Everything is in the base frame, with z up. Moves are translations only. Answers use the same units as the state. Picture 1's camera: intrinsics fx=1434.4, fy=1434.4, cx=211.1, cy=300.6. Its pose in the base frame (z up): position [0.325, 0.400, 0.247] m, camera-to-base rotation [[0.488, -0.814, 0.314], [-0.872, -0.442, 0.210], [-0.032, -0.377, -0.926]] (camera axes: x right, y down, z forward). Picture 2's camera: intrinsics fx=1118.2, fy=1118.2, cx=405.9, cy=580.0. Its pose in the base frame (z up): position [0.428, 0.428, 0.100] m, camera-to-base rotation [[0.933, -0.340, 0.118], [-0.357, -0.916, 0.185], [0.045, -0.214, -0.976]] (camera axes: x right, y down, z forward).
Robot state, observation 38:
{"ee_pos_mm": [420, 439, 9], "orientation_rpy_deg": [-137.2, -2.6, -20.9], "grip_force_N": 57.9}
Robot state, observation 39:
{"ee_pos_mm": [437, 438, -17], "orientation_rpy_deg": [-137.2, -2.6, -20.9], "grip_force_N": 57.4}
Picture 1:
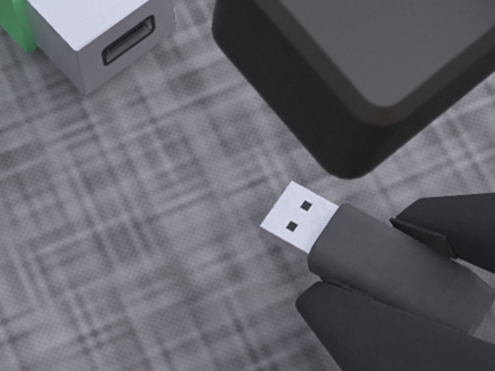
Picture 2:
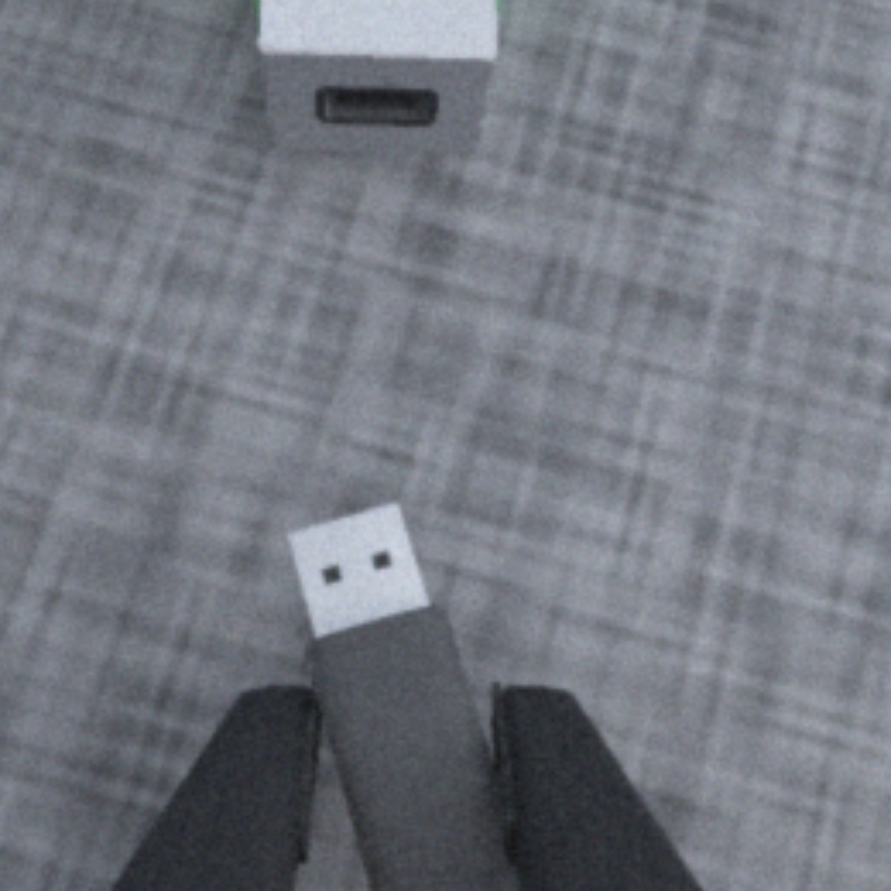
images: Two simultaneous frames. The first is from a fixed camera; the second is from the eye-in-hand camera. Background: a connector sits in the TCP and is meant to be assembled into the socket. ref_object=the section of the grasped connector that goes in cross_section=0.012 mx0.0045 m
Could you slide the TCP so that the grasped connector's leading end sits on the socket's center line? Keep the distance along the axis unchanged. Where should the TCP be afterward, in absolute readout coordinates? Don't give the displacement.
[440, 437, -21]
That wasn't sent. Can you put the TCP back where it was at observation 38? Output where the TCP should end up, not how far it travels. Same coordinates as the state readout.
[420, 439, 9]
